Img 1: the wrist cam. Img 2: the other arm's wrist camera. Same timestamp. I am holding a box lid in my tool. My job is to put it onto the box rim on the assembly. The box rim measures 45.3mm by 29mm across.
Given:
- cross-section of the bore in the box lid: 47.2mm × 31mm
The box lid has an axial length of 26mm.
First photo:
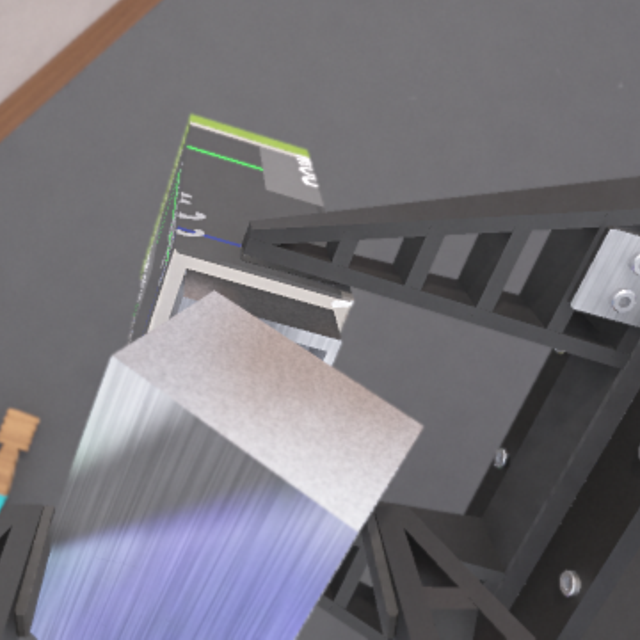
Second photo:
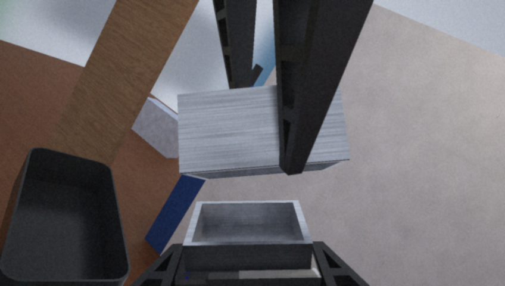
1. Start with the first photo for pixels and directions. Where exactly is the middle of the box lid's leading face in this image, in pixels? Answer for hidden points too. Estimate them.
[251, 481]
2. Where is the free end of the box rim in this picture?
[223, 423]
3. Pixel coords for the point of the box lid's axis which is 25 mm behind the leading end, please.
[163, 579]
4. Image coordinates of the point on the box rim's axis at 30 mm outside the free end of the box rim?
[224, 545]
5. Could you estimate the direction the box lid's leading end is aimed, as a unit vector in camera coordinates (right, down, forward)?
[0.47, -0.24, 0.85]
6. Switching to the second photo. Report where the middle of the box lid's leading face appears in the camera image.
[264, 171]
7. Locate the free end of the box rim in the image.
[247, 219]
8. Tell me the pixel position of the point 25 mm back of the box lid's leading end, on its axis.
[259, 106]
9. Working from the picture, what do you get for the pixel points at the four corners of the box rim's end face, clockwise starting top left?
[196, 201], [298, 200], [313, 243], [182, 245]
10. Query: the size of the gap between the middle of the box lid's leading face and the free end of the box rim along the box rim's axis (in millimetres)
22.0 mm
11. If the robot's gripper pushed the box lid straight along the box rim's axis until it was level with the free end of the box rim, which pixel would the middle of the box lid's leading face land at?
[264, 223]
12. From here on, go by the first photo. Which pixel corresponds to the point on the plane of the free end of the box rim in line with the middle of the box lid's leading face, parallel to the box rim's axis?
[247, 399]
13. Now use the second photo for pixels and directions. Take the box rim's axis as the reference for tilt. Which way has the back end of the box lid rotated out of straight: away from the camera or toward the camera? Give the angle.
Away from the camera, 30°
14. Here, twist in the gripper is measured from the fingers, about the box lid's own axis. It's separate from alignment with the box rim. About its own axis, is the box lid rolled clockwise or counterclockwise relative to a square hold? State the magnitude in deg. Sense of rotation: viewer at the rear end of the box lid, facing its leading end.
Clockwise, 21°
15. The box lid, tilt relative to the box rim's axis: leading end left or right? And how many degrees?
Right, 5°
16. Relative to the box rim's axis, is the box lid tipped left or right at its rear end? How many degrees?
Left, 5°
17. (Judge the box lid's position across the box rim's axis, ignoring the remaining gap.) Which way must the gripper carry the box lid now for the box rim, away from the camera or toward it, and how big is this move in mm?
Away from the camera, 2.2 mm.
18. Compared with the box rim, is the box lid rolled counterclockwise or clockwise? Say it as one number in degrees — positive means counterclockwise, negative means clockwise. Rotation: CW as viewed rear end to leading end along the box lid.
-3
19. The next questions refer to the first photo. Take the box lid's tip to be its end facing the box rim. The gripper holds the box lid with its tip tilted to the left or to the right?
The tip is tilted to the right.
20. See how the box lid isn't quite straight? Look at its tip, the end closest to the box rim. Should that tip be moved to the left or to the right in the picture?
Left
